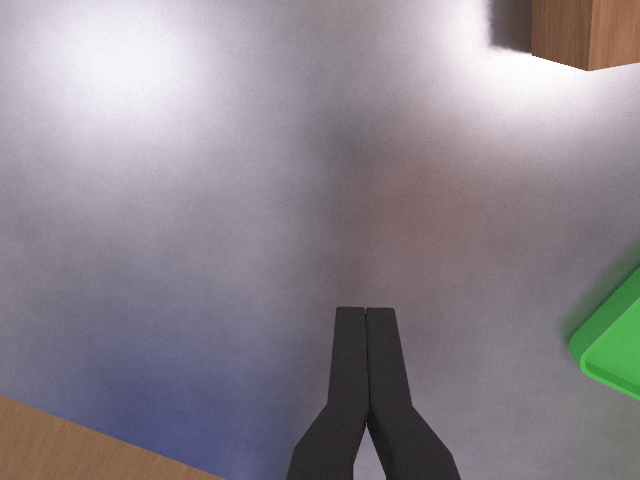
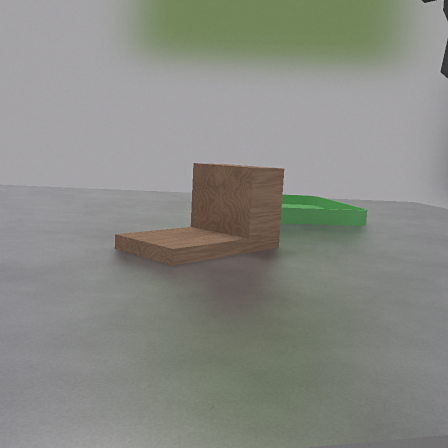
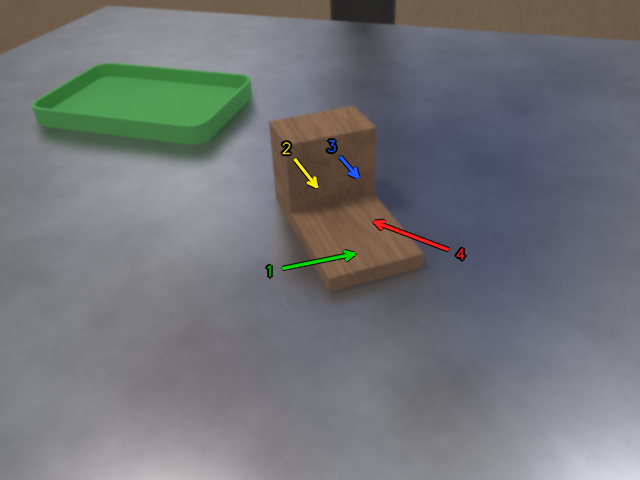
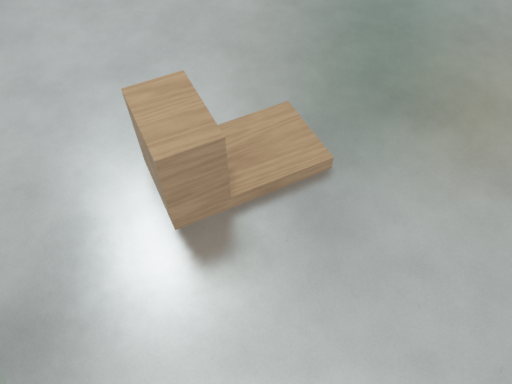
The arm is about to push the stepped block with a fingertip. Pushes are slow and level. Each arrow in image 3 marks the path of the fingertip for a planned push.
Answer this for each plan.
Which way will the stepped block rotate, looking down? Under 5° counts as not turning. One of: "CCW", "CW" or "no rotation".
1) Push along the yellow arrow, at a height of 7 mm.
no rotation
